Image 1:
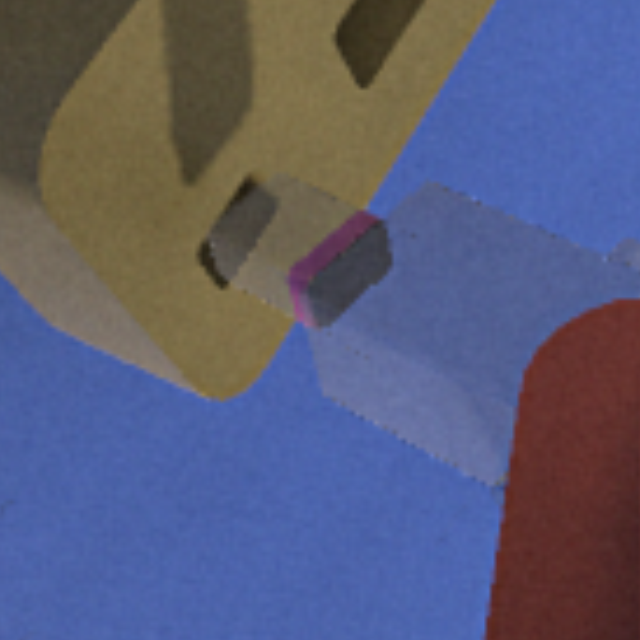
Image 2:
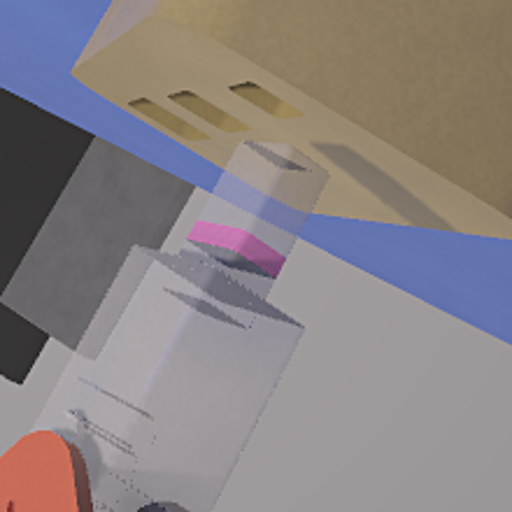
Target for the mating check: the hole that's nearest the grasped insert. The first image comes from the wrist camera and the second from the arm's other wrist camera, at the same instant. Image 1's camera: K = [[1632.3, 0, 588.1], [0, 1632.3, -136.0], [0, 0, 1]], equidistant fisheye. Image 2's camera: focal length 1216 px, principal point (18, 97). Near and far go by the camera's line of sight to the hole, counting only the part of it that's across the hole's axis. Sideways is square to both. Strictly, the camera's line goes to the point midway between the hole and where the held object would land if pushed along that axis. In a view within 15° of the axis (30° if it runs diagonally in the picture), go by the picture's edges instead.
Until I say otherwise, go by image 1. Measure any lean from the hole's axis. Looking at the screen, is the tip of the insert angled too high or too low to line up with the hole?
Too high
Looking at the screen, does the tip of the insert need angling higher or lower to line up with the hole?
Lower
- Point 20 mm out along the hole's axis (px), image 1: (394, 285)
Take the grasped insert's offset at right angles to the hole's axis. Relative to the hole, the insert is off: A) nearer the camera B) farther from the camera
A
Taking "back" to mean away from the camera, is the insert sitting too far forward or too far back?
too far forward
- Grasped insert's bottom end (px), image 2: (284, 156)
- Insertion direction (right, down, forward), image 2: [0.51, -0.86, 0.08]
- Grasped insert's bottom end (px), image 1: (249, 223)
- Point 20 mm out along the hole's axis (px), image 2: (181, 247)
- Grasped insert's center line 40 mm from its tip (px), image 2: (119, 464)
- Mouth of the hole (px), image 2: (265, 101)
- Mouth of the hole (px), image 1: (238, 228)
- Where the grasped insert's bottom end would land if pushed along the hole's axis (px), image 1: (215, 210)
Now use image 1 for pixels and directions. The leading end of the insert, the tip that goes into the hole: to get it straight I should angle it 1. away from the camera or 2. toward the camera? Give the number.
2
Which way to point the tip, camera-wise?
Toward the camera.
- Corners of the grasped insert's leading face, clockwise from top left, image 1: (206, 228), (280, 169), (291, 217), (219, 277)
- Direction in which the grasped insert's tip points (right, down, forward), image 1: [-0.82, -0.24, 0.52]
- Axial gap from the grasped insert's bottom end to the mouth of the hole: 4.7 mm
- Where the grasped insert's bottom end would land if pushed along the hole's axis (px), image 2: (304, 122)
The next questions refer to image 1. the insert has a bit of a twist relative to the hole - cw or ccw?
cw
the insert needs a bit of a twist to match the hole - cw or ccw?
ccw
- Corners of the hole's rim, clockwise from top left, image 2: (225, 87), (250, 81), (308, 115), (279, 119)
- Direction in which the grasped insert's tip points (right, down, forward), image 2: [0.50, -0.85, 0.19]
